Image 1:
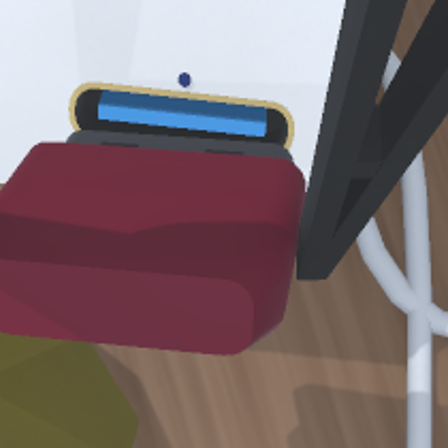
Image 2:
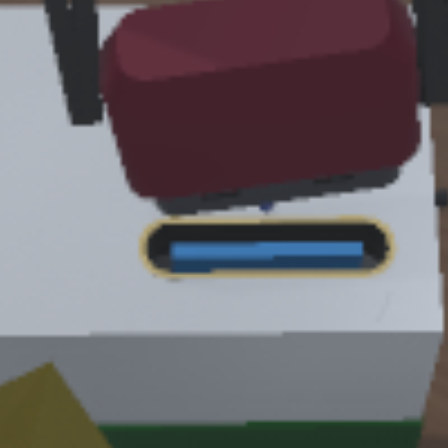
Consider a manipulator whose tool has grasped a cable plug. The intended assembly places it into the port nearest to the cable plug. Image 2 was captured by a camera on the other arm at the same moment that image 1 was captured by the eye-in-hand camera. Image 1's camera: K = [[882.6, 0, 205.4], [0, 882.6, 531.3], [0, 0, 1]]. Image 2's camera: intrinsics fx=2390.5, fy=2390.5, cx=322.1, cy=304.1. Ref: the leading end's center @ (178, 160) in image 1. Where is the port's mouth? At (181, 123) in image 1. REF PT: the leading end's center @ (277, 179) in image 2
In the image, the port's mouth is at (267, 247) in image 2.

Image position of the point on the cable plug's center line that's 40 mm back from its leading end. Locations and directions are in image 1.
(112, 306)
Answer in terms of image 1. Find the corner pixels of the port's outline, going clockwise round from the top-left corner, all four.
(75, 86), (291, 109), (283, 158), (76, 135)
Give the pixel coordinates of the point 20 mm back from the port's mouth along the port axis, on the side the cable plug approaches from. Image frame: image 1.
(172, 176)
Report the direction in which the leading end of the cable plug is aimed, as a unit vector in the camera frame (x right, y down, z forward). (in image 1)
[0.17, -0.71, 0.68]
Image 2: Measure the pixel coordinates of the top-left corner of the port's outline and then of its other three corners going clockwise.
(146, 223), (386, 221), (389, 270), (146, 272)
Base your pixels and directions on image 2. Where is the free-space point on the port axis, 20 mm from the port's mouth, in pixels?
(273, 181)
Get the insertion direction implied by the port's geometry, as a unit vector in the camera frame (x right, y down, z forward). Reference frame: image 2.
[-0.06, 0.42, 0.90]
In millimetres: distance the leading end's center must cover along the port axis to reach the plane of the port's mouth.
18 mm
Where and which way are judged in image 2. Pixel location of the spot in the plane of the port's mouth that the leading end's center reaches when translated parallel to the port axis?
(271, 237)
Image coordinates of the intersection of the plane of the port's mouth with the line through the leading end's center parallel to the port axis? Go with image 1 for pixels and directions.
(186, 114)
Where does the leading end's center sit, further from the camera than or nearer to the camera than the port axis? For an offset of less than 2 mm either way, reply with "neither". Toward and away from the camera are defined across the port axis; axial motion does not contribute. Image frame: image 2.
neither
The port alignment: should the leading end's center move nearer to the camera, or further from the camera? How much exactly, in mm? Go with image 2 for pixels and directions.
nearer, 2 mm
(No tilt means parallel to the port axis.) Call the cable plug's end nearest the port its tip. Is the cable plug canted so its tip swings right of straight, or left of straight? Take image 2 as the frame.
Right
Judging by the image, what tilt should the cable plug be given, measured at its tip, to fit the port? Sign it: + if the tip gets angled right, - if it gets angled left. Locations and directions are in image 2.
-7°
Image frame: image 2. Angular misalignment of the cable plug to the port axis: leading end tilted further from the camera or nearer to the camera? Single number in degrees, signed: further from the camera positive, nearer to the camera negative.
2
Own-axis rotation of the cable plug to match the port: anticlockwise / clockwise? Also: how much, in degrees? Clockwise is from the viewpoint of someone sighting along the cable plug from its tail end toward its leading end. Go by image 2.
clockwise, 5 degrees
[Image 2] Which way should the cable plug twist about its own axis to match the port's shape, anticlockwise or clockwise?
clockwise
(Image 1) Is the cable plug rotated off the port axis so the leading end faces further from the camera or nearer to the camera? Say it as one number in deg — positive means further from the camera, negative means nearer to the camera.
-2
